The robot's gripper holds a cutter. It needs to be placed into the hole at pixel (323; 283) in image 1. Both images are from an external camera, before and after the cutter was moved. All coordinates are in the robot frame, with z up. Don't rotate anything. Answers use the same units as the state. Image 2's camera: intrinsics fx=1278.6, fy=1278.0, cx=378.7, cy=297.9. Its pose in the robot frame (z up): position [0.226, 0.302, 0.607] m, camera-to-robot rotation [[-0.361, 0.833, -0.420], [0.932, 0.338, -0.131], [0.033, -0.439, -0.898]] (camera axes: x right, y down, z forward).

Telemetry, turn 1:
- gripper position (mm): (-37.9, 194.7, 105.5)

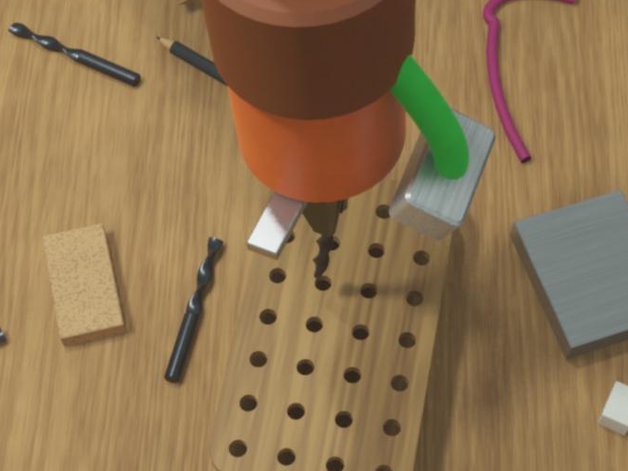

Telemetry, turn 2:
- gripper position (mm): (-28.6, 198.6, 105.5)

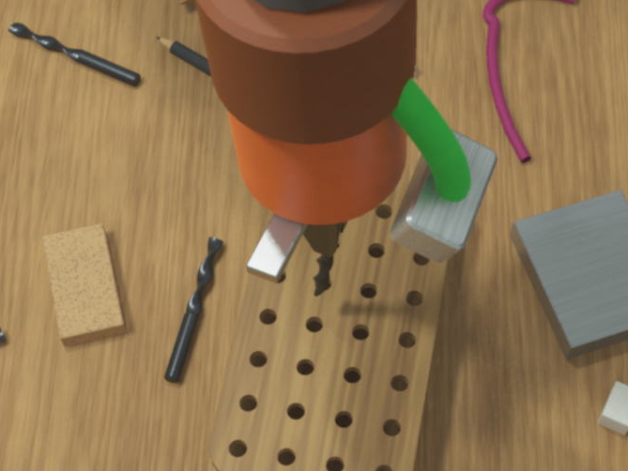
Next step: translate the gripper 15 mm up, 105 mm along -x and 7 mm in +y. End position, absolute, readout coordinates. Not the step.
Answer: (-133.6, 205.6, 120.5)
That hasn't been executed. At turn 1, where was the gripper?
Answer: (-37.9, 194.7, 105.5)
